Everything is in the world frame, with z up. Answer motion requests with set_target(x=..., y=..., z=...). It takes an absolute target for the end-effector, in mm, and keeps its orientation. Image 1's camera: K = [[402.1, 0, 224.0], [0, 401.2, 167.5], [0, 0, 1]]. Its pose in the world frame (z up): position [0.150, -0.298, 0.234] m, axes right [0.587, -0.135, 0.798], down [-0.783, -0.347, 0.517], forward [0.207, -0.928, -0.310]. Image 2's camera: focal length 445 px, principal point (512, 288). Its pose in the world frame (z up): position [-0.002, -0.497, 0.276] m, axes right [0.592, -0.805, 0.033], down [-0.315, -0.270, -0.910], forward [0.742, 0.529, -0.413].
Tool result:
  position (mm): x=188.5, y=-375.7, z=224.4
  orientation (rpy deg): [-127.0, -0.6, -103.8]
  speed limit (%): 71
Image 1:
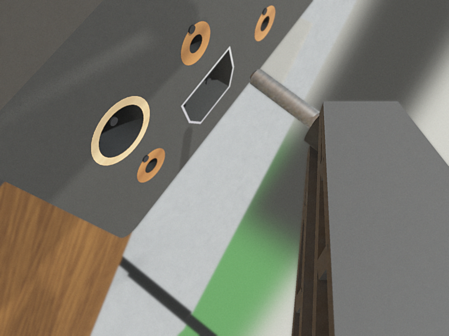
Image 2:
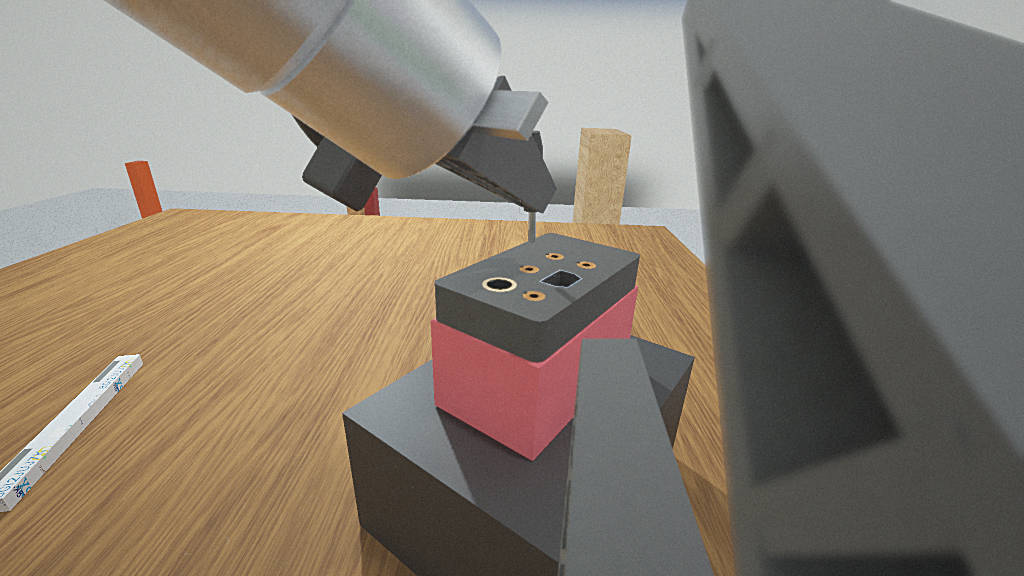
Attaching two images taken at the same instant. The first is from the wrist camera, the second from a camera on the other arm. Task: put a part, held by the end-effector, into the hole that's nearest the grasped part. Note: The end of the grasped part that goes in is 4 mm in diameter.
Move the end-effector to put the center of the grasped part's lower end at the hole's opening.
set_target(x=188.3, y=-375.2, z=208.3)
